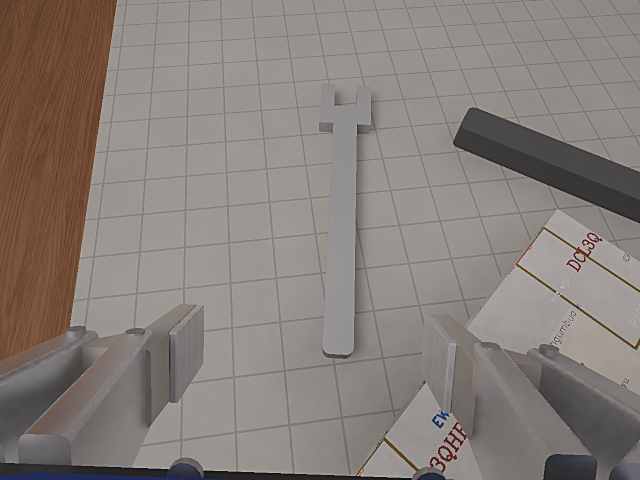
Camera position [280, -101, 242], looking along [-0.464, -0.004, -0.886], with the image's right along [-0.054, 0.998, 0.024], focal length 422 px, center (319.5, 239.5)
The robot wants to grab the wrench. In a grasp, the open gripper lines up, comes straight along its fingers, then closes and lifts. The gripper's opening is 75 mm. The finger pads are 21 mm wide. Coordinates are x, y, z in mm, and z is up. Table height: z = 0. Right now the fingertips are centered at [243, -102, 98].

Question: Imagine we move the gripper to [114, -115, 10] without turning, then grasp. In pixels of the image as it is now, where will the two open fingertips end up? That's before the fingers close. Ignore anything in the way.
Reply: [248, 177] and [360, 181]

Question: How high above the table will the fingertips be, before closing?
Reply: 10 mm

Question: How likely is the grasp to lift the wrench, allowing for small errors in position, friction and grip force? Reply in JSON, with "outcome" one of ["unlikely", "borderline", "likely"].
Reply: {"outcome": "likely"}

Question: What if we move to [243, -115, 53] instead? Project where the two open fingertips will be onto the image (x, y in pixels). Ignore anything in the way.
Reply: [196, 359] and [367, 366]

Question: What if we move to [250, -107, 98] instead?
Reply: [185, 354] and [408, 363]

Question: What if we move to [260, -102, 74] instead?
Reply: [209, 396] and [410, 404]

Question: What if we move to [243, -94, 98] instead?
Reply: [228, 335] and [447, 344]
